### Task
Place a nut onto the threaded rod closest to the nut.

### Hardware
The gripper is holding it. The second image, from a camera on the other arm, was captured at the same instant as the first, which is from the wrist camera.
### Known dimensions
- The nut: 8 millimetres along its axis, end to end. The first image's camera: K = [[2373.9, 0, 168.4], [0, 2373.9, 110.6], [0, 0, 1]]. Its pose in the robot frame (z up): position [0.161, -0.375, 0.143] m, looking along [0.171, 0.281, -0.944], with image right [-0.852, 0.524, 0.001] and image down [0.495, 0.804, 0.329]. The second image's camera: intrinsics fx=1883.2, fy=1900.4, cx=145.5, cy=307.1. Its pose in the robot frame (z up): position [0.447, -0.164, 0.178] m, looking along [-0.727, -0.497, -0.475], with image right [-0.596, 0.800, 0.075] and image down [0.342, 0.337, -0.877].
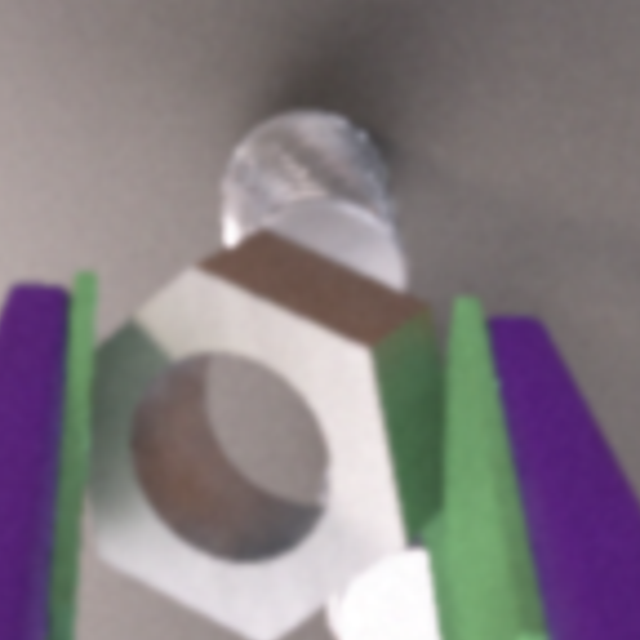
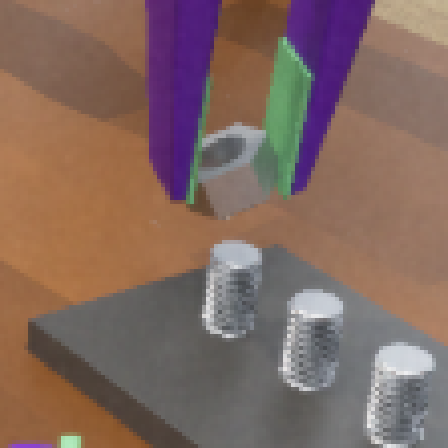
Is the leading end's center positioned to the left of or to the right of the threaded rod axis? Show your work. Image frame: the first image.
Leading end at (299, 404), threaded rod at (319, 283)
Gap along the axis ≈ 13.0 mm
Pushed straight on, it lands at (287, 299)
Its miss has a component of 34.4 px left
Scale that way ≈ 18.2 px/mm
Offset = 34.4 / 18.2 = 1.9 mm
Answer: left
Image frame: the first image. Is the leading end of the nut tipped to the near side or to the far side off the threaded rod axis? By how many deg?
far side, 11°
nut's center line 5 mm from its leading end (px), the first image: (259, 435)
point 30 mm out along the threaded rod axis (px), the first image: (362, 560)
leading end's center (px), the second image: (236, 191)
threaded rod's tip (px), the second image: (236, 253)
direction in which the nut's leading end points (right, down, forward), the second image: [0.38, 0.78, 0.49]
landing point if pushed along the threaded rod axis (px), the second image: (229, 256)
